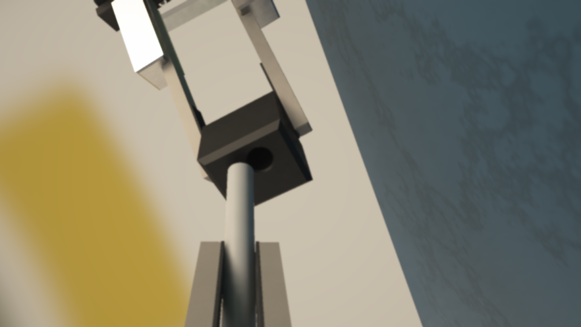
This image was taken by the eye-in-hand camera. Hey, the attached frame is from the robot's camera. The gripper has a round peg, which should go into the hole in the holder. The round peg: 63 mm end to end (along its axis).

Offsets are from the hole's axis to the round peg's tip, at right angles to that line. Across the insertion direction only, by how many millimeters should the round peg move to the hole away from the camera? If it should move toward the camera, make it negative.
-2 mm
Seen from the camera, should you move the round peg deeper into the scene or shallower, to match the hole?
Shallower
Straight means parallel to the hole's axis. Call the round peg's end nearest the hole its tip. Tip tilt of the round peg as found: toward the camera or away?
As found, the tip is tilted 15° toward the camera.
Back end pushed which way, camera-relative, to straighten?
Toward the camera.
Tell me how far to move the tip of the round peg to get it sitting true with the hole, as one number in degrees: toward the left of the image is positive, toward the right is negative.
2°
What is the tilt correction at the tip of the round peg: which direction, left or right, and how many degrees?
Left, 2°
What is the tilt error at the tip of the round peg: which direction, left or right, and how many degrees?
Right, 2°
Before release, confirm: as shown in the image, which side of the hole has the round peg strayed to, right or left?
Left
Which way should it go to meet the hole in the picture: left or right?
Right
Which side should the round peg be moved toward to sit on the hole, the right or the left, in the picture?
right
